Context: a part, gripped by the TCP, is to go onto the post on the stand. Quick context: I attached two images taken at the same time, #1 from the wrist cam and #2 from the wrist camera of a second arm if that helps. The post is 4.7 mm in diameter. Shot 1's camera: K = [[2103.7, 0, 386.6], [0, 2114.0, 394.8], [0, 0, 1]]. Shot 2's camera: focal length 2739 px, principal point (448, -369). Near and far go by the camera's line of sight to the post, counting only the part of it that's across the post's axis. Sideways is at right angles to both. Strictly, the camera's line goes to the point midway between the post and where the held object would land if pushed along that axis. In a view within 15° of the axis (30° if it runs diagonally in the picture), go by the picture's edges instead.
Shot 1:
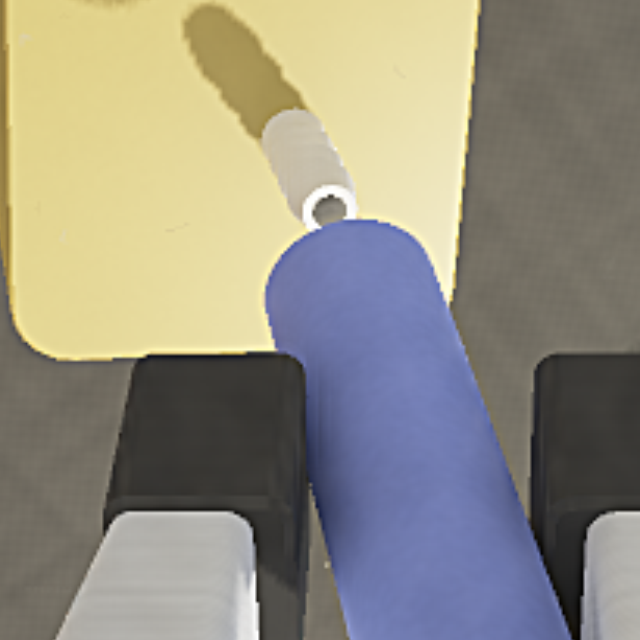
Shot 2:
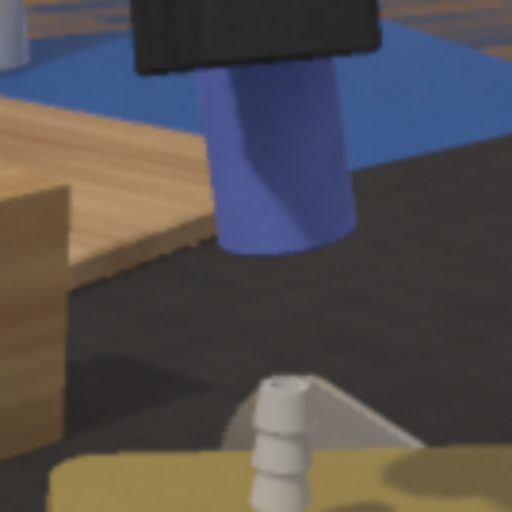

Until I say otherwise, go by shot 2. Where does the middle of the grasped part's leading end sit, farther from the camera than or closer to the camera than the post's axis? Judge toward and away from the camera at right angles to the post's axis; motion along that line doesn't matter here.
farther
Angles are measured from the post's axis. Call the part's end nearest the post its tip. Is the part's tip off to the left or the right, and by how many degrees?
The right, 10°
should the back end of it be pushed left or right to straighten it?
right
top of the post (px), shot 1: (329, 211)
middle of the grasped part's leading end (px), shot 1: (349, 288)
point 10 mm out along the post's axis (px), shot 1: (362, 276)
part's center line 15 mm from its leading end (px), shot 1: (398, 445)
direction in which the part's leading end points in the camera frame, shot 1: [-0.20, -0.62, 0.76]
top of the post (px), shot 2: (285, 384)
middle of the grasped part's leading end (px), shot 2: (287, 235)
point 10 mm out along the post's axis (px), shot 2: (290, 257)
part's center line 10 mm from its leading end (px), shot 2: (271, 109)
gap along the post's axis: 11 mm
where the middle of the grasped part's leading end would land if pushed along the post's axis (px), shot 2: (281, 379)
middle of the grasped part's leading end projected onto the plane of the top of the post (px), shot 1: (312, 213)
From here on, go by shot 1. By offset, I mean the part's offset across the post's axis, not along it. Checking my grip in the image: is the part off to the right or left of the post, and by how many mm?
Left, 1 mm
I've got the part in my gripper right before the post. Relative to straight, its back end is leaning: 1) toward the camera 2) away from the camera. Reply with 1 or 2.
2
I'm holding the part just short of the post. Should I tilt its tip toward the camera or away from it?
Away from the camera.
